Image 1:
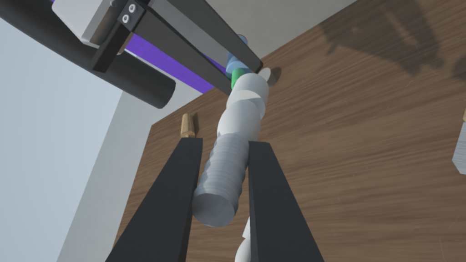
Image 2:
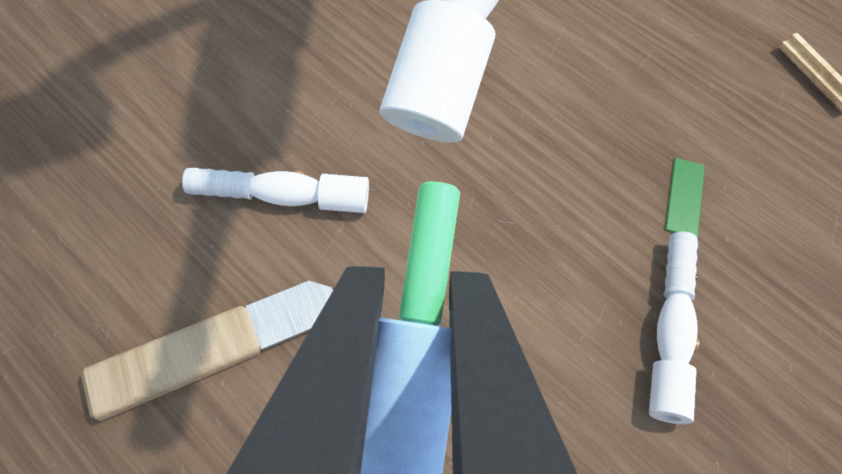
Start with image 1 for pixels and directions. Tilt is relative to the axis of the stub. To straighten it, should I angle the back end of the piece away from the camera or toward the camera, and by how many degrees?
Toward the camera, 4.1 degrees

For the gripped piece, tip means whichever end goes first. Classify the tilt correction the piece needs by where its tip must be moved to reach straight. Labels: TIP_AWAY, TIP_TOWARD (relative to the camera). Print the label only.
TIP_AWAY

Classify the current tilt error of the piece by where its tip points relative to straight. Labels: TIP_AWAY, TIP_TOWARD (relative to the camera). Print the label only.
TIP_TOWARD

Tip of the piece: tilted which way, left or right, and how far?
9.3° to the right

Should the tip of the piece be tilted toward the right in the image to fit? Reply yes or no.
no

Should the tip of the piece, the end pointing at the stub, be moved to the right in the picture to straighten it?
No

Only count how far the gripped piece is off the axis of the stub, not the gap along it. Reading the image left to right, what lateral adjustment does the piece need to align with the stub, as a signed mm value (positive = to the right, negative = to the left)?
-6.5 mm

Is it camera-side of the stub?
Yes.

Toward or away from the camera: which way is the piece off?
Toward the camera
